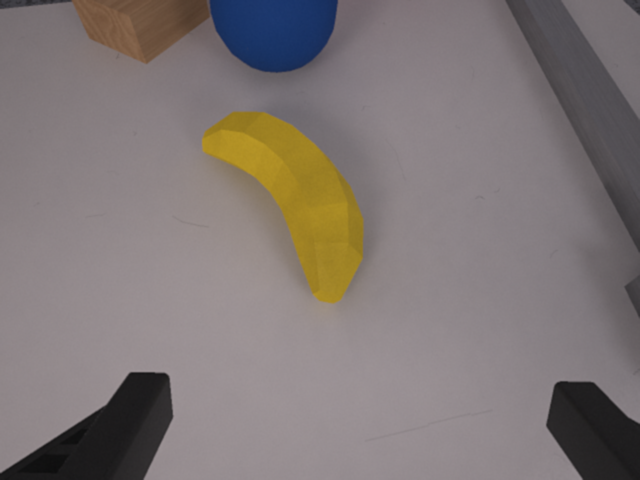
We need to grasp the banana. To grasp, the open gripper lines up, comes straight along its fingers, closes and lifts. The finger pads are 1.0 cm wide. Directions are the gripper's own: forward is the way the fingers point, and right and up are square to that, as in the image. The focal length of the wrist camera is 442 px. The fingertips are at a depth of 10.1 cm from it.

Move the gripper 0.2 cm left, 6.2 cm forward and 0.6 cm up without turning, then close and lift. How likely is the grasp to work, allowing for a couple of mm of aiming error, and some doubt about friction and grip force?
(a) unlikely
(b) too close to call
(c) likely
a
